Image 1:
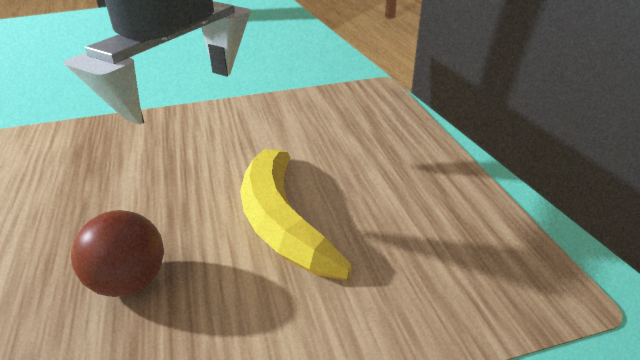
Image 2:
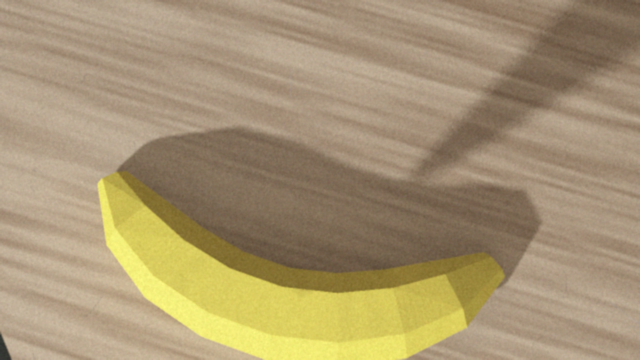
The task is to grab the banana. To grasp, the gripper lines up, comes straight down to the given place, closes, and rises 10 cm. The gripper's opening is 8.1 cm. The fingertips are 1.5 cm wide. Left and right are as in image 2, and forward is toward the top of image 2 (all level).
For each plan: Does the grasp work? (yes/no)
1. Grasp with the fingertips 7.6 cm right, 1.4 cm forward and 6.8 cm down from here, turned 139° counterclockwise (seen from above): yes
